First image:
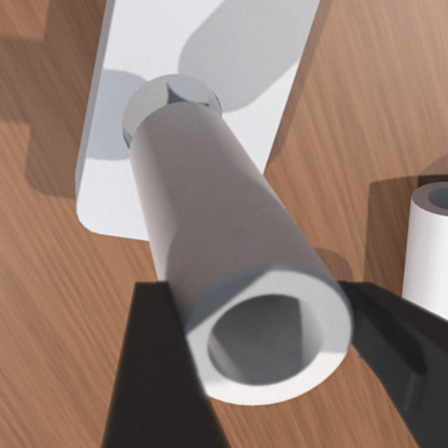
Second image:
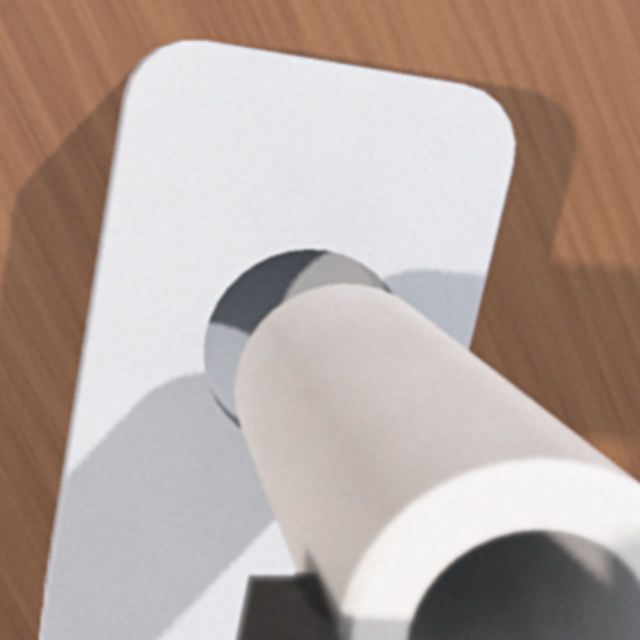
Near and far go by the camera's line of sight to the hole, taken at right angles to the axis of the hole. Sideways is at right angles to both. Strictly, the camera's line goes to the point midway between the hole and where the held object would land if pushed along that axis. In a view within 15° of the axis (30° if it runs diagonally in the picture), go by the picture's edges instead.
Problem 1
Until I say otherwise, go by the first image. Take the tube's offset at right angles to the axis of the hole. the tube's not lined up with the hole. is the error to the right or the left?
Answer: to the left
